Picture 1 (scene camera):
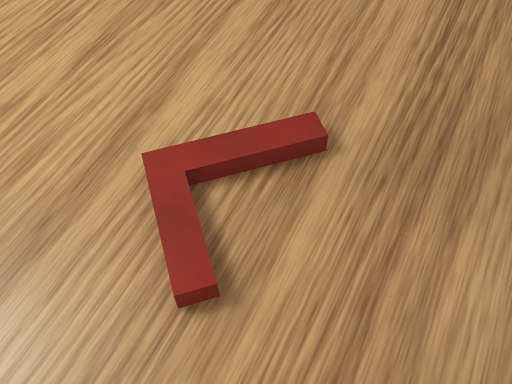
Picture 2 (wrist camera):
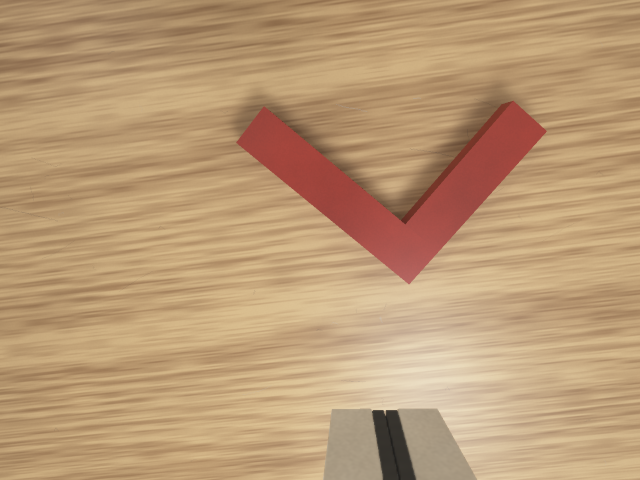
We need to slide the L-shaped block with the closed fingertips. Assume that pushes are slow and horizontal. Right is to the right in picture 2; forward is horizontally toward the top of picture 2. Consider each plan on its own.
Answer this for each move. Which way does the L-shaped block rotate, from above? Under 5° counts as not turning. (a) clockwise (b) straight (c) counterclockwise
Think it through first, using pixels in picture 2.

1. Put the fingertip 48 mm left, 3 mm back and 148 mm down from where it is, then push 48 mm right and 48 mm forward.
Center of mass: (391, 189)
Path: (261, 273) to (352, 184)
Looking along the push, its line passes 16 mm left of the center of mass.
Pushing on the left turns it clockwise.
Answer: a

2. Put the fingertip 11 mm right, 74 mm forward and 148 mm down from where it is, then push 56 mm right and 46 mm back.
Center of mass: (391, 189)
Path: (374, 125) to (481, 217)
Looking along the push, its line passes 19 mm left of the center of mass.
Pushing on the left turns it clockwise.
Answer: a
